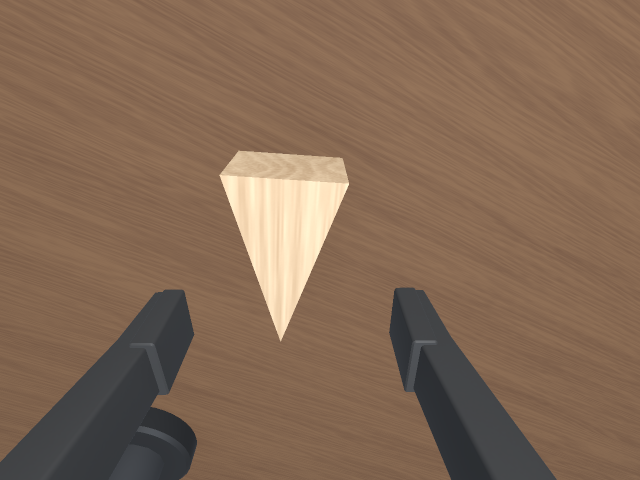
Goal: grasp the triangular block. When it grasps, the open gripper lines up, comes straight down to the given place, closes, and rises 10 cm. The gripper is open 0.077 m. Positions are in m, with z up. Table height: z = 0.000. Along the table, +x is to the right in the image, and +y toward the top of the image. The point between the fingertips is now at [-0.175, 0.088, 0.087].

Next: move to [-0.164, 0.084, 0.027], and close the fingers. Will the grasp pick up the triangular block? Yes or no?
Yes

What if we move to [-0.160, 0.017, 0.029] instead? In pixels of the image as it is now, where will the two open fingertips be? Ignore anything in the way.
[263, 340] and [386, 339]

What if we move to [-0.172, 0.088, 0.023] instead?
[231, 235] and [373, 234]
